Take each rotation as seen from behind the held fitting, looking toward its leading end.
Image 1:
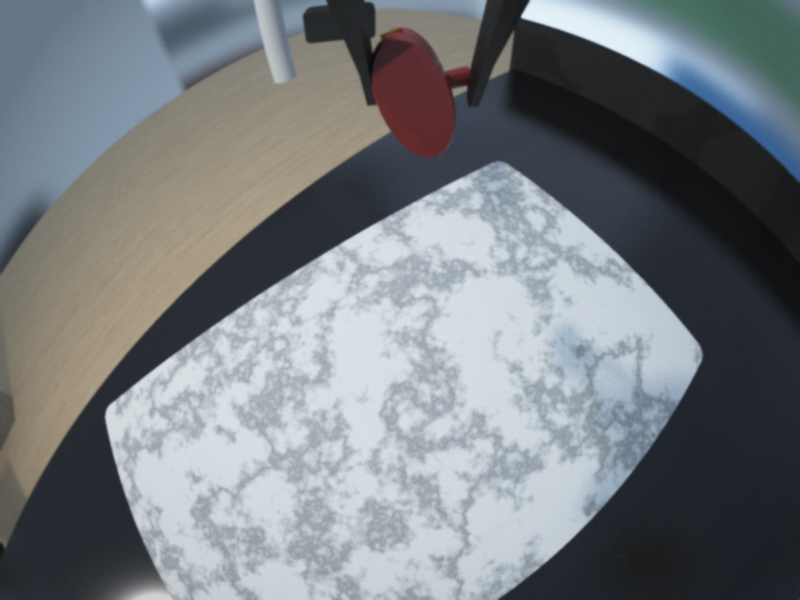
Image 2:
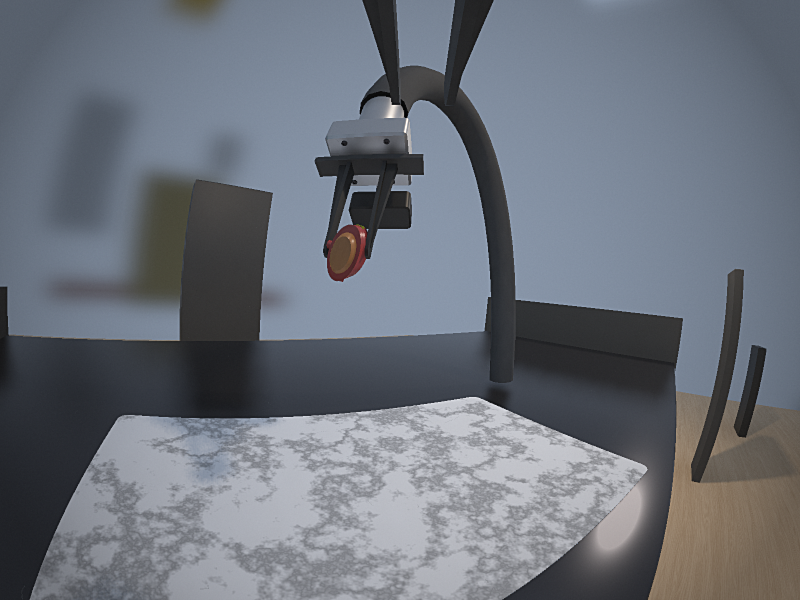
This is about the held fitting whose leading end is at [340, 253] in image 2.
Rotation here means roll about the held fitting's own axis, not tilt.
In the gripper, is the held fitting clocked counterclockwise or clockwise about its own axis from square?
Counterclockwise
